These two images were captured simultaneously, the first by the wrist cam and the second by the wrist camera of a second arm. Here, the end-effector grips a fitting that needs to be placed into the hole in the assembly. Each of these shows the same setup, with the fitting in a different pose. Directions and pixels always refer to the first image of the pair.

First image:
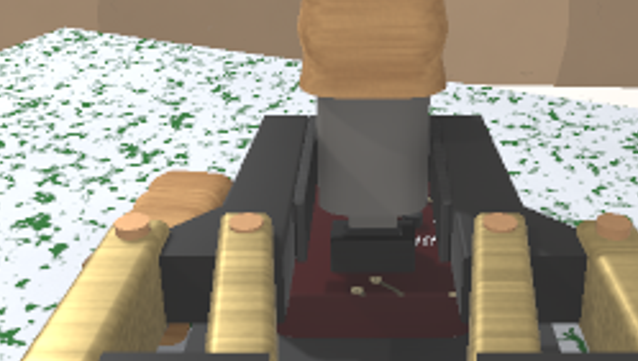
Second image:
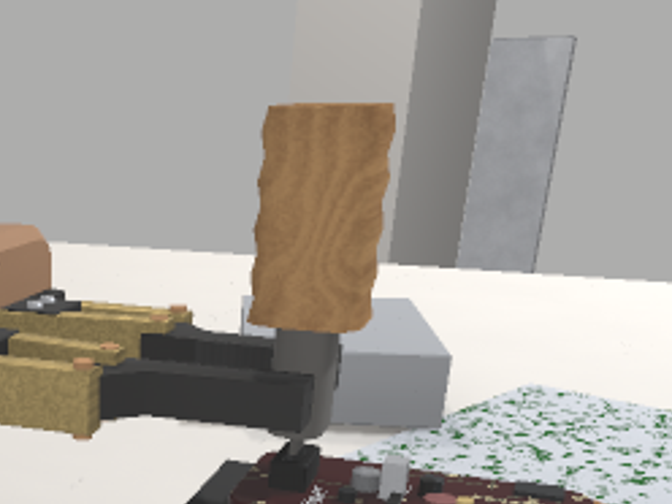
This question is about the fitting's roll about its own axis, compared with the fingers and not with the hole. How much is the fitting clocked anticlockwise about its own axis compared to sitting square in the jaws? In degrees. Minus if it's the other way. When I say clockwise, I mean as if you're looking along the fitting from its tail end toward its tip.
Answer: 0

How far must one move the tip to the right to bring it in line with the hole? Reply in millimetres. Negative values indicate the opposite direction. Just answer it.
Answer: 0.0

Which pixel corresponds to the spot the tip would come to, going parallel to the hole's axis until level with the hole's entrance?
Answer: (373,229)

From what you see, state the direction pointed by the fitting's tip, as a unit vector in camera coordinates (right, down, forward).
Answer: [0.00, 0.93, 0.36]

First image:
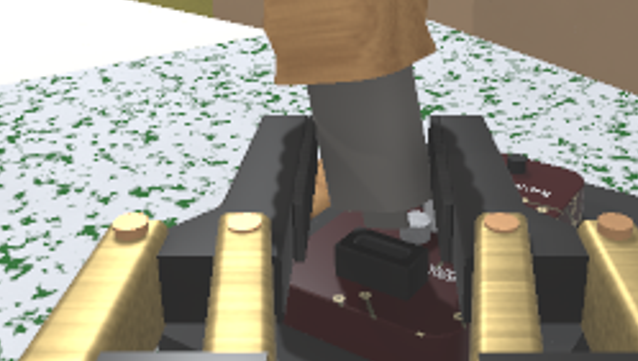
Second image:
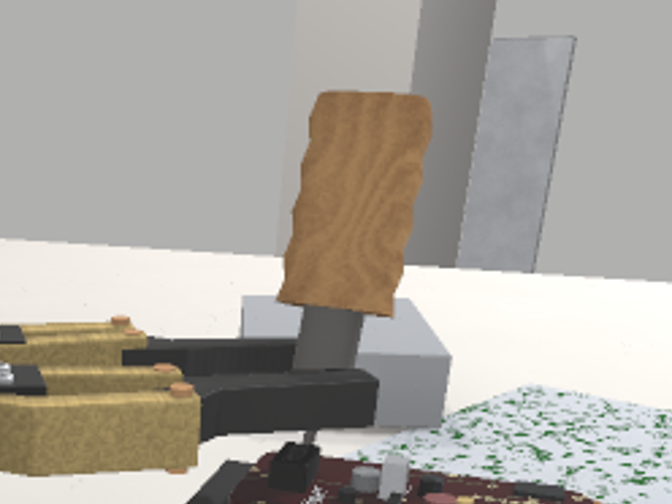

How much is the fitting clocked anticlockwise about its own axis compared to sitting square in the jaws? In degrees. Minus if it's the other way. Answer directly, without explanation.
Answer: -31

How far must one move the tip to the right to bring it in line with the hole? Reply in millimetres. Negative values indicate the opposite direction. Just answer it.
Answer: -1.0

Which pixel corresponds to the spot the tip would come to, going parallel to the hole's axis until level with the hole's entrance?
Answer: (387,239)

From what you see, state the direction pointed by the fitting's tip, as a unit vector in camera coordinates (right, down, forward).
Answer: [0.18, 0.96, 0.20]

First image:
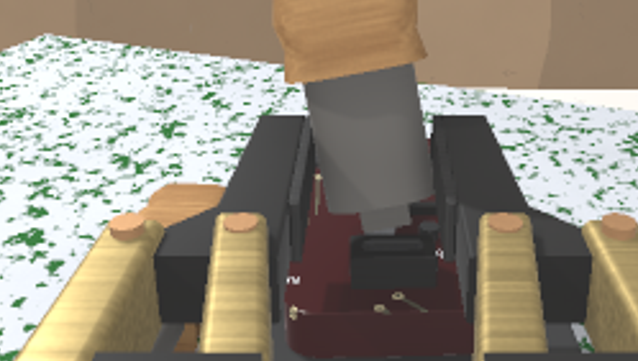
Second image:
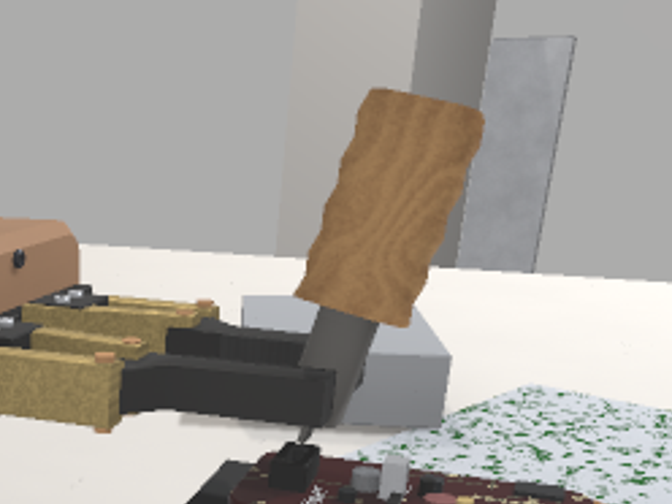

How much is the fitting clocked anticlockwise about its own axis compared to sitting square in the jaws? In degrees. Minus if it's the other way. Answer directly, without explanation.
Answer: 1

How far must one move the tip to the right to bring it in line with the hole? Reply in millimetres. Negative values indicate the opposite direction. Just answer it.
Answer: 1.1

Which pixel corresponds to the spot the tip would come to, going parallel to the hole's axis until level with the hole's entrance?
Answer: (387,241)

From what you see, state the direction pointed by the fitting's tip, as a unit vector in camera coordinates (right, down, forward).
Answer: [0.18, 0.97, 0.16]

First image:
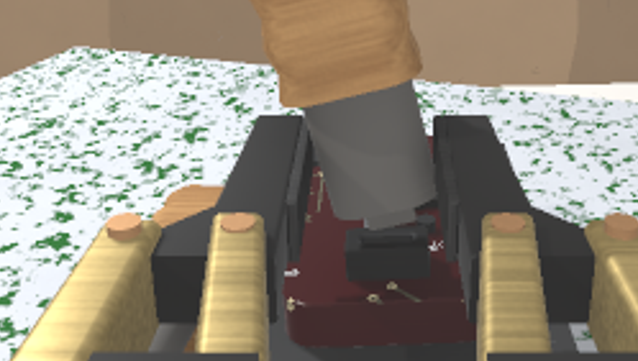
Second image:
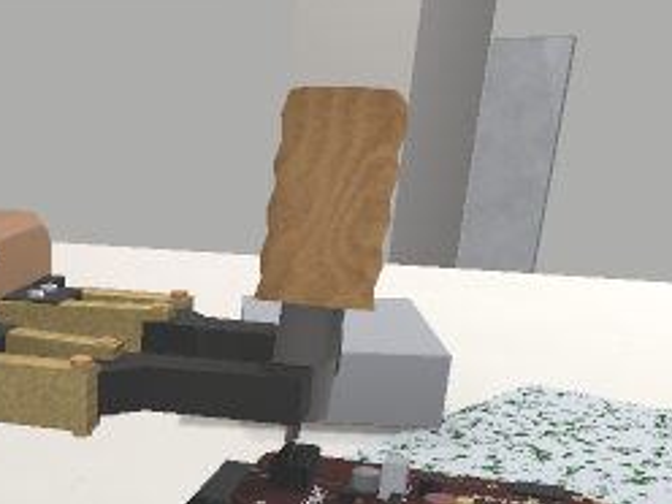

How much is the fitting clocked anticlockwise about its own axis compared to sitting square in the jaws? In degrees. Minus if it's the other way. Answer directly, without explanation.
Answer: 0

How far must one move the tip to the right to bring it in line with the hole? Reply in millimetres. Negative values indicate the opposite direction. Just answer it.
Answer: -1.3

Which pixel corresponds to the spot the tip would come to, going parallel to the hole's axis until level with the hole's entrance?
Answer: (393,239)

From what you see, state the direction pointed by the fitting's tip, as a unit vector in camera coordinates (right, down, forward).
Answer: [0.25, 0.91, 0.32]
